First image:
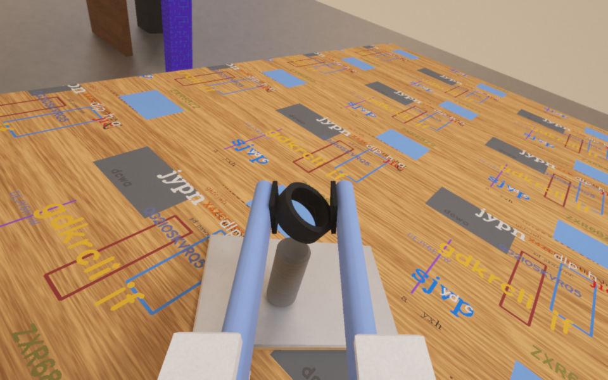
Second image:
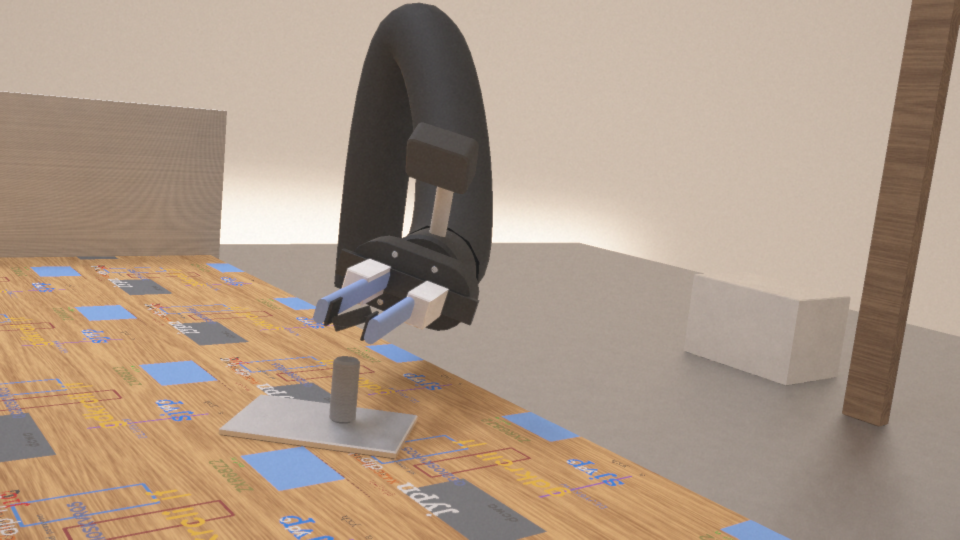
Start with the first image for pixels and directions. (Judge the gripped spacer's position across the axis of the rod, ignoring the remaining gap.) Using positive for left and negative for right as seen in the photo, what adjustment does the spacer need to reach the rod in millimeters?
-2.5 mm

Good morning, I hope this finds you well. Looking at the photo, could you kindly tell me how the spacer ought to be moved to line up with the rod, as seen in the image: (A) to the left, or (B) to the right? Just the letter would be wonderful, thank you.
B

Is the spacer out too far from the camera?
No

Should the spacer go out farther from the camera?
Yes

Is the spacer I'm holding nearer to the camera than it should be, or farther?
It's nearer than it should be.

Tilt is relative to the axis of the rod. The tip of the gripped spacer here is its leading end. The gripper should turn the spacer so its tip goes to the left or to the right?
So the tip goes to the right.

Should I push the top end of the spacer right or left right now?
Left

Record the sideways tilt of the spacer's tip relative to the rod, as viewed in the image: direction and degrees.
Left, 25°
